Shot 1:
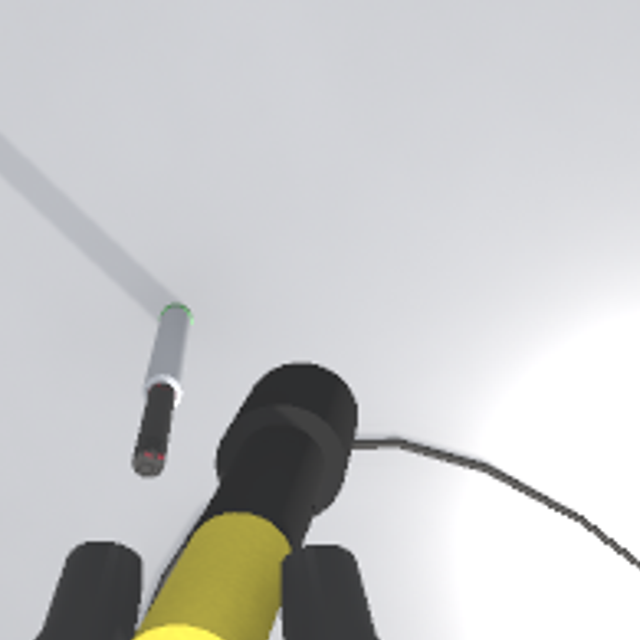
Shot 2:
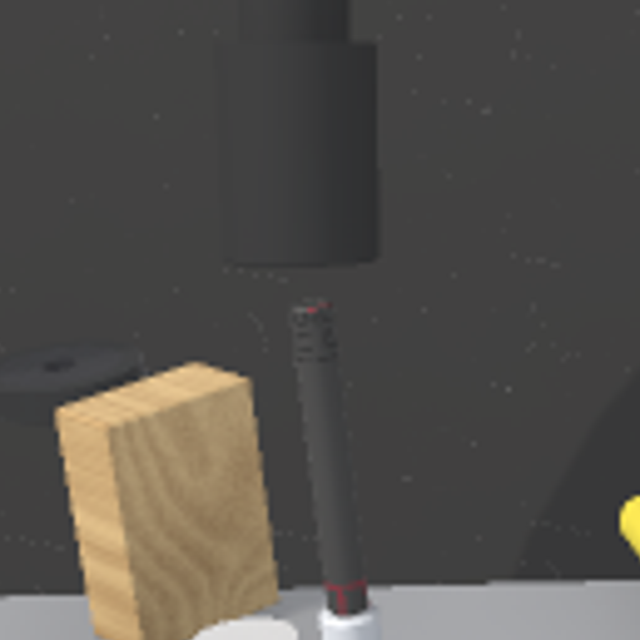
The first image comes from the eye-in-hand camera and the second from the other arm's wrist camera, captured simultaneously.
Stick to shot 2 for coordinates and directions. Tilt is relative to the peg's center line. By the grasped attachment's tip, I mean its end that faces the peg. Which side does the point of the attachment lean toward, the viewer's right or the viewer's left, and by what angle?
The viewer's left, 5°

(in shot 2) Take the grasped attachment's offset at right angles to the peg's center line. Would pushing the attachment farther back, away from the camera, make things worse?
No

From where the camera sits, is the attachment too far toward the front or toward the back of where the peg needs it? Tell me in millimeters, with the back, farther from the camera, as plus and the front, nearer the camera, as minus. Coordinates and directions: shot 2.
-27 mm

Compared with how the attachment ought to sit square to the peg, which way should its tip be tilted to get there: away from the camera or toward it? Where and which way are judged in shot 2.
Away from the camera

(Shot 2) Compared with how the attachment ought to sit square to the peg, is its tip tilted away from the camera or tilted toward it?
Toward it
